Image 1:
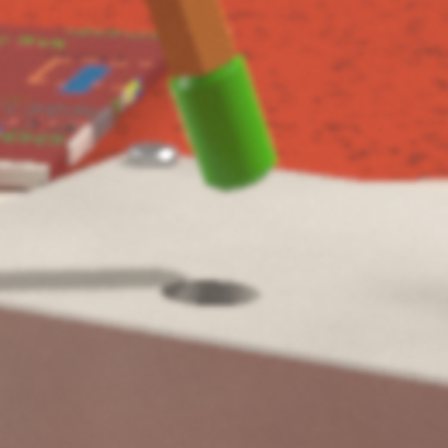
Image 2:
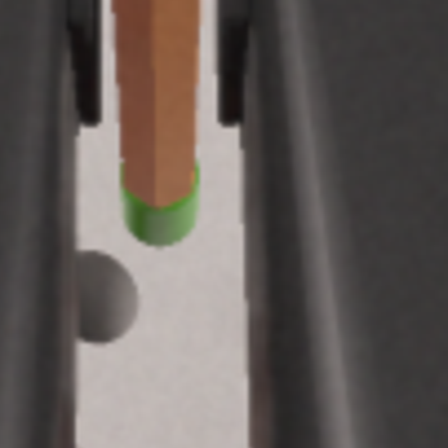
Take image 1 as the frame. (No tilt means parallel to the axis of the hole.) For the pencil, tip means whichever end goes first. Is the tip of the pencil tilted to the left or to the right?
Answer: The tip is tilted to the right.
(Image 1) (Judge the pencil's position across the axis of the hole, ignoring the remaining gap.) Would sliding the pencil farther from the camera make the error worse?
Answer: Yes
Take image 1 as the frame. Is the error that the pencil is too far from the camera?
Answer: Yes
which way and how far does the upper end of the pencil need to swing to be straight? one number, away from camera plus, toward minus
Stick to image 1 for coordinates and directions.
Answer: +7°
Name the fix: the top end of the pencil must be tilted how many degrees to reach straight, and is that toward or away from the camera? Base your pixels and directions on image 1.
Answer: 7 degrees away from the camera
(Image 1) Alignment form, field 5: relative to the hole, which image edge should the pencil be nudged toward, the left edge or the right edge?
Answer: Left edge
